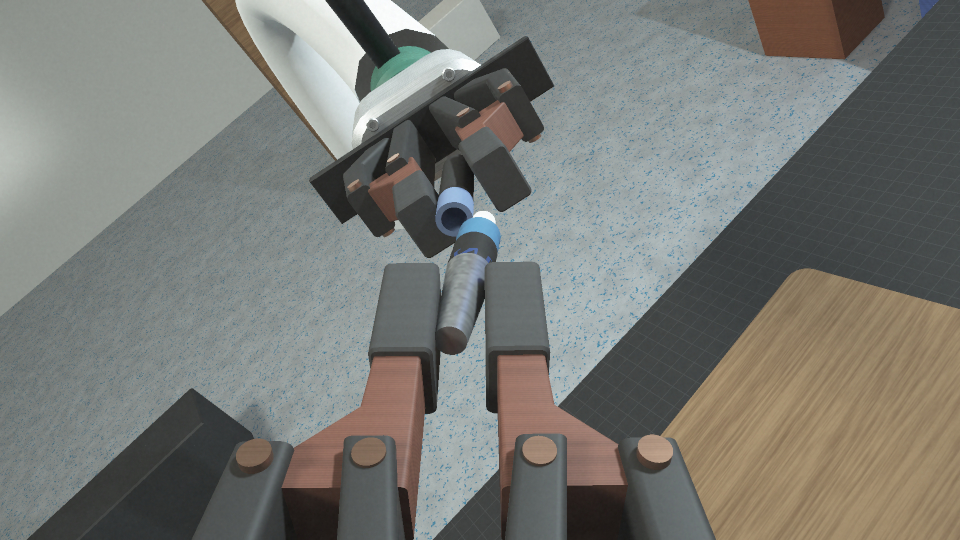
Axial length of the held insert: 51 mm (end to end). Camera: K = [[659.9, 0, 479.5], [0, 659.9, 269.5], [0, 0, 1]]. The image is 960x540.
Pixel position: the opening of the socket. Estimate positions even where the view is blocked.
[454, 219]
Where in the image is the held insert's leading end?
[483, 221]
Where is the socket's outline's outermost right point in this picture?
[467, 220]
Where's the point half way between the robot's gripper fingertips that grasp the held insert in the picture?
[463, 294]
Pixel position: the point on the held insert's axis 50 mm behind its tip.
[451, 337]
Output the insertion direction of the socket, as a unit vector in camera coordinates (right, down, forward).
[0.00, -0.48, 0.88]
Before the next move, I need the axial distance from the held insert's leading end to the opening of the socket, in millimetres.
3.9 mm
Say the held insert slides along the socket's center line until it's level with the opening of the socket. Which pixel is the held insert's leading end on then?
[483, 214]
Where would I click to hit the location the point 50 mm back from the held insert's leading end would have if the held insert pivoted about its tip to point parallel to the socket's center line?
[485, 343]
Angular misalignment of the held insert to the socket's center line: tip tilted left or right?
right
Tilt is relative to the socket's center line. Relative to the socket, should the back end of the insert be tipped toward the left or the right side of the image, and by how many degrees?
Toward the right side, 7 degrees
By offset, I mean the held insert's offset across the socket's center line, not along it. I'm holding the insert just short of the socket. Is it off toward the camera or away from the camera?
It's off toward the camera.
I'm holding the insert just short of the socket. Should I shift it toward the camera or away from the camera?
I should shift it away from the camera.
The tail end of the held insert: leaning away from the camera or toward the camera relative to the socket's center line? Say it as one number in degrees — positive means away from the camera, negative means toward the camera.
-1
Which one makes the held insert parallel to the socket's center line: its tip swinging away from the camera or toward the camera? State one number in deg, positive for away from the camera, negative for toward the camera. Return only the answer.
-1
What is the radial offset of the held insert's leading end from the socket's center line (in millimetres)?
7.3 mm
